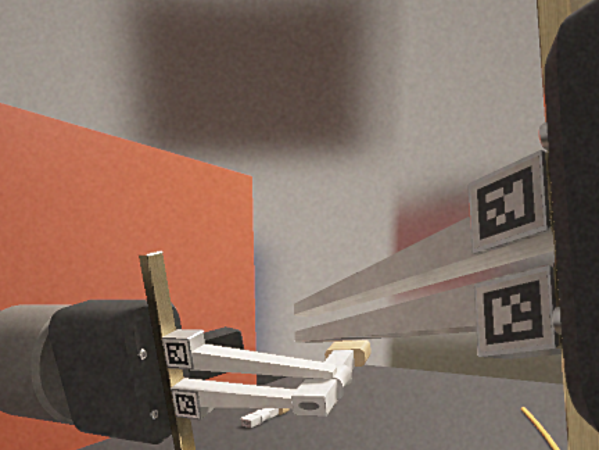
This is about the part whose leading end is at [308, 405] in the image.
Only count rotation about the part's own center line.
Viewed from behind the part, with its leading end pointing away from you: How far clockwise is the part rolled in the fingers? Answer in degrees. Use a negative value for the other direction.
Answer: 5
